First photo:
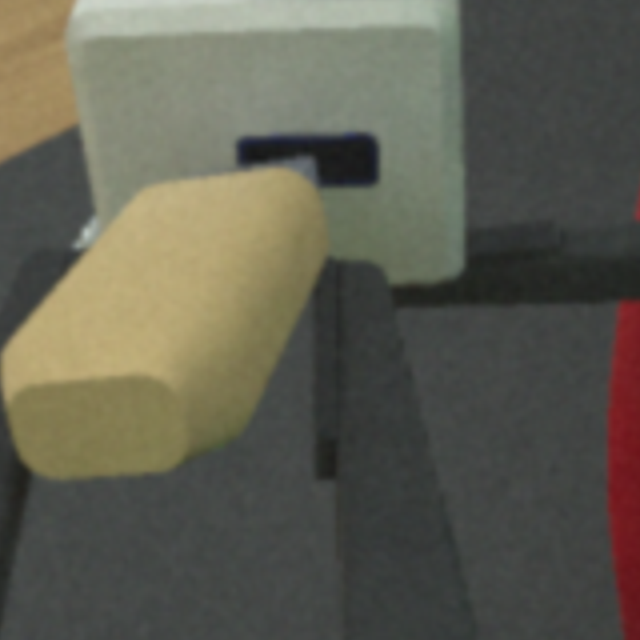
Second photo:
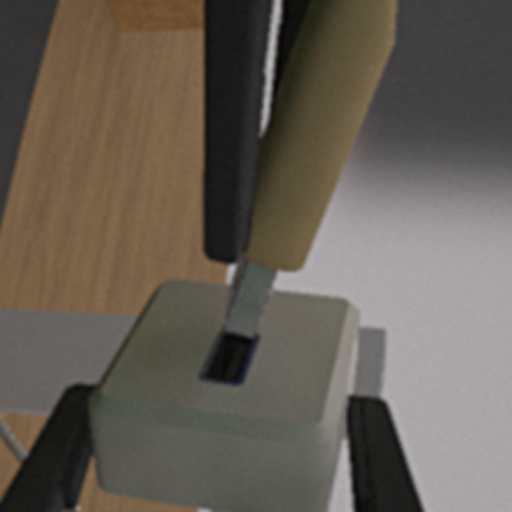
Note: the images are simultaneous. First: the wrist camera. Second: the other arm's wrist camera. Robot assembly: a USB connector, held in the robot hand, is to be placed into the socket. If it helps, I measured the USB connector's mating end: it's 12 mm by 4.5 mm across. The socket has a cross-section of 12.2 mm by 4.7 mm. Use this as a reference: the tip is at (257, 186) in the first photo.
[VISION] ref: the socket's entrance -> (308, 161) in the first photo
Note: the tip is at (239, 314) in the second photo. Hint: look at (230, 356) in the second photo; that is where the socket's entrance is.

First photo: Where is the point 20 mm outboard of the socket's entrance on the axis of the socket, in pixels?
(293, 291)
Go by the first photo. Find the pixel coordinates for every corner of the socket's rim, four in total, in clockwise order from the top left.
(243, 143), (369, 139), (372, 180), (247, 183)
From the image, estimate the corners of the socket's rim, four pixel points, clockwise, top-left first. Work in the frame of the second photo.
(223, 332), (255, 336), (237, 382), (203, 378)
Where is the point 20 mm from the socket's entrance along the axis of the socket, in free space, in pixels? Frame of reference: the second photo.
(231, 228)
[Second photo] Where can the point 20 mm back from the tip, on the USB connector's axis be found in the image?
(286, 190)
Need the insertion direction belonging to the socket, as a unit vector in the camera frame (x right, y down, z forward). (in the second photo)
[-0.03, 0.84, 0.54]
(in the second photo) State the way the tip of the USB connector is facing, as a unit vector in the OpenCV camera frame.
[-0.32, 0.82, 0.48]
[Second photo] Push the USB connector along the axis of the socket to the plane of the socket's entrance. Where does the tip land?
(239, 339)
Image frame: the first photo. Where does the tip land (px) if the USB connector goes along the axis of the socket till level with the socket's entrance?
(261, 160)
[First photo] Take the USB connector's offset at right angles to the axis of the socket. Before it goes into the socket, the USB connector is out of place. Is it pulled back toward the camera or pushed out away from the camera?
Pushed out
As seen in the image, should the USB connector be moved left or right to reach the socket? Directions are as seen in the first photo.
Right
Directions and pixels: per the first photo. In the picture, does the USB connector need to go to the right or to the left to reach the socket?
It needs to go to the right.
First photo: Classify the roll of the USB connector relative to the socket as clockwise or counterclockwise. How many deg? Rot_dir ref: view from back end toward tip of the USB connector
9° counterclockwise
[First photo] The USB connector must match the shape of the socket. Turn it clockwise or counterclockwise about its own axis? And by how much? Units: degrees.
9° clockwise
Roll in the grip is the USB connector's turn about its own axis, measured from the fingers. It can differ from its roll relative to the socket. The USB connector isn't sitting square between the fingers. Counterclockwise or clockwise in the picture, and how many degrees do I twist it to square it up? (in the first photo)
Clockwise, 14°
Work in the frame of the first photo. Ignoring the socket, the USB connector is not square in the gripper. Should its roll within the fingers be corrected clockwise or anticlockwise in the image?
Clockwise
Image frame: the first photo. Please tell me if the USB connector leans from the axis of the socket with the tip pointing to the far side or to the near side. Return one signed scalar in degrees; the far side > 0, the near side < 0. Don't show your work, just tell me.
+15
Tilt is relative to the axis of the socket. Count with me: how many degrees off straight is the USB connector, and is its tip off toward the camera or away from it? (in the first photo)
15 degrees, away from the camera.
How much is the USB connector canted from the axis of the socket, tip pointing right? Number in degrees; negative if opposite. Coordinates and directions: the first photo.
+9
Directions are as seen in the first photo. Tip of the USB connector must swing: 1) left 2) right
1
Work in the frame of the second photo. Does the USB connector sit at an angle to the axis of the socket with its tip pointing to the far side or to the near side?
near side
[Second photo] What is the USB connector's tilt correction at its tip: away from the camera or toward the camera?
The tip needs 2° away from the camera.
